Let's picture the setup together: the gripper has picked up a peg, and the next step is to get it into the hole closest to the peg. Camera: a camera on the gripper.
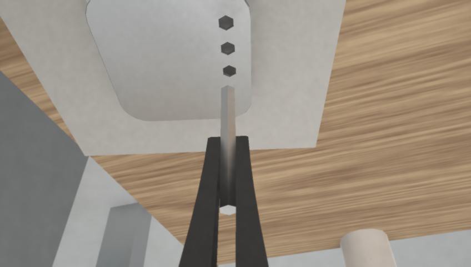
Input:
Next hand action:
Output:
It's lined up and straight, so slide it straight in.
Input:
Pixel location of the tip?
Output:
x=228, y=90
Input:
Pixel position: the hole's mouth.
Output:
x=227, y=48
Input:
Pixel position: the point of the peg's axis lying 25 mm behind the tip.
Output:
x=228, y=129
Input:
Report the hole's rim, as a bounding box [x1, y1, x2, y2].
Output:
[220, 42, 234, 54]
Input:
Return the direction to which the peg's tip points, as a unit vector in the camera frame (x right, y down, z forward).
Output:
[-0.03, -0.75, 0.66]
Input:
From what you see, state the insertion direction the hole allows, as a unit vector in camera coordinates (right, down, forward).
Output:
[-0.02, -0.75, 0.66]
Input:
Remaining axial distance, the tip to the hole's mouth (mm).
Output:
35 mm
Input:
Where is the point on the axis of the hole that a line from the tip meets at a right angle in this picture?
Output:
x=227, y=91
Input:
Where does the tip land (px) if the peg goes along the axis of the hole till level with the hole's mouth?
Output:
x=228, y=48
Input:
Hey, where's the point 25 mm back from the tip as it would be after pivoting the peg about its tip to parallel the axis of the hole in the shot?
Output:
x=227, y=129
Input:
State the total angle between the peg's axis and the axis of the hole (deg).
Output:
0.3
